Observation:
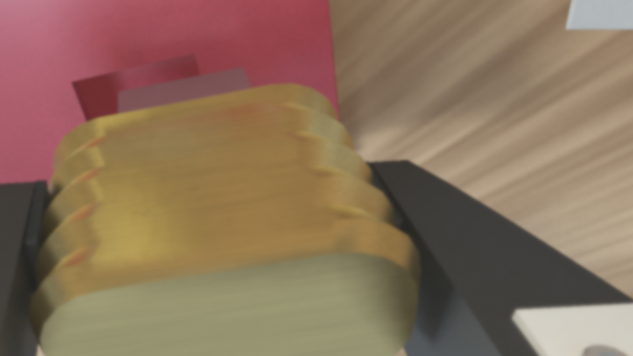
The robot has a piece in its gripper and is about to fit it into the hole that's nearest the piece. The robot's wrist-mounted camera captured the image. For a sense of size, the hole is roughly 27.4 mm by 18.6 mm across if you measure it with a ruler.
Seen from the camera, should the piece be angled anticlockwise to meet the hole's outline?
Yes
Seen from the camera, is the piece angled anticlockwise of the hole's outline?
No
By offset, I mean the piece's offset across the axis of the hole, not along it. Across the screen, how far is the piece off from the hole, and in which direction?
9 mm to the right
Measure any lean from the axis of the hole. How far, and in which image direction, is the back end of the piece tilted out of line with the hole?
5° to the right
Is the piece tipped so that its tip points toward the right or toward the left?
Its tip points toward the left.
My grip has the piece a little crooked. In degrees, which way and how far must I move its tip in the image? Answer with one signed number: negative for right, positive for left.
-5°
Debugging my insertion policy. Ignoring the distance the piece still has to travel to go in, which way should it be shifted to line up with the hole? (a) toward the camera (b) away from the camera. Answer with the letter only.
b
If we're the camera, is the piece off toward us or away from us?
toward us
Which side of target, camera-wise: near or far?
Near.
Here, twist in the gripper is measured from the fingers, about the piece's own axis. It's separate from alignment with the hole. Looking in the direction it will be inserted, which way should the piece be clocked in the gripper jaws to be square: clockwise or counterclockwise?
Clockwise
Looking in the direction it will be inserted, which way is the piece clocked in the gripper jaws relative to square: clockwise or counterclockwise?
Counterclockwise
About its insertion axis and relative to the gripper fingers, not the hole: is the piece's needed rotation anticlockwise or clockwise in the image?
clockwise
